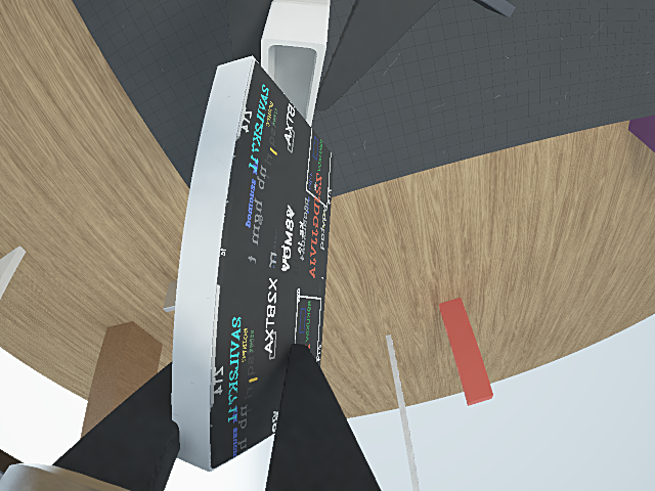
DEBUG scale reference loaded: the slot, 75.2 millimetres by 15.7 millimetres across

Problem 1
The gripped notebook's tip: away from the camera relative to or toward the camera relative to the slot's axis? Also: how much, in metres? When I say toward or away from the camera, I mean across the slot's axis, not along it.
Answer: Toward, 0.004 m
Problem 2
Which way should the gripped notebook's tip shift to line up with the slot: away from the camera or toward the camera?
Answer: Away
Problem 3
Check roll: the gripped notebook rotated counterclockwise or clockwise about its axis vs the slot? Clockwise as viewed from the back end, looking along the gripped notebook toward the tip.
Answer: Counterclockwise
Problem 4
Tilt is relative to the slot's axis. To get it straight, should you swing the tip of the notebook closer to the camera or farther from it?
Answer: farther
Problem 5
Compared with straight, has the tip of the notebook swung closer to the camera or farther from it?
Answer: closer
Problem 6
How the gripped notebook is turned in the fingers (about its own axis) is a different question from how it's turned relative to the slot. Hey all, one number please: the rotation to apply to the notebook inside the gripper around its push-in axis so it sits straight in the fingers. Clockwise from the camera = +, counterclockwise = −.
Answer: 20°
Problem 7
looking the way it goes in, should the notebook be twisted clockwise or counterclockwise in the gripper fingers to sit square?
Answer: clockwise
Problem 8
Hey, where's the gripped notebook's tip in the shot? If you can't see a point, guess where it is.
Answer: (286, 118)
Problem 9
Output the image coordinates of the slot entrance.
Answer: (287, 115)
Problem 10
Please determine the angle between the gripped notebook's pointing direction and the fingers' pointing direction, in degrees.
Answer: 58°
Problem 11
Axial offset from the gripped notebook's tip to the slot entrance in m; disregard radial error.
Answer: 0.004 m
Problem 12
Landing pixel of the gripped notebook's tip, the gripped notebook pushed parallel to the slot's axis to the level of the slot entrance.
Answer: (288, 109)
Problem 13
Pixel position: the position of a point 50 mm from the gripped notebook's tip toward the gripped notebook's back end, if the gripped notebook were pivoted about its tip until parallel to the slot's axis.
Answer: (272, 243)
